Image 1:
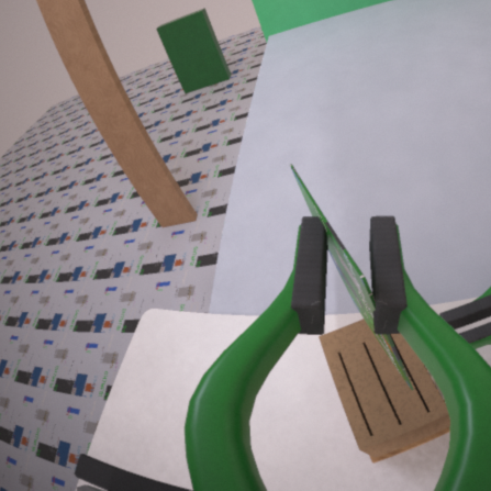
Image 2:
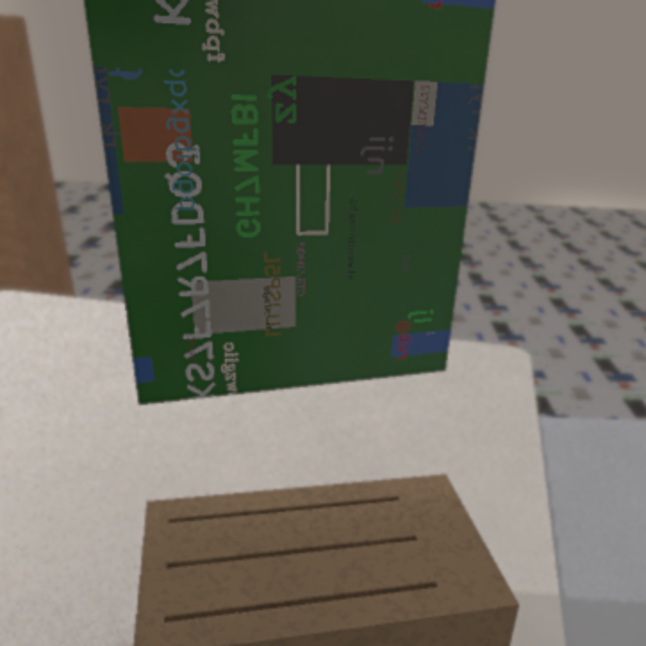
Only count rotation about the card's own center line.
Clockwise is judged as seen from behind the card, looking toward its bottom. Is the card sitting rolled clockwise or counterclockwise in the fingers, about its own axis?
Counterclockwise
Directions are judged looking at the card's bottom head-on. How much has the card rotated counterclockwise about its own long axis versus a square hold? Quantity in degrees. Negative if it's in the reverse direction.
-25
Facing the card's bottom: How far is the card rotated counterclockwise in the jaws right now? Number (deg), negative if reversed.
-25
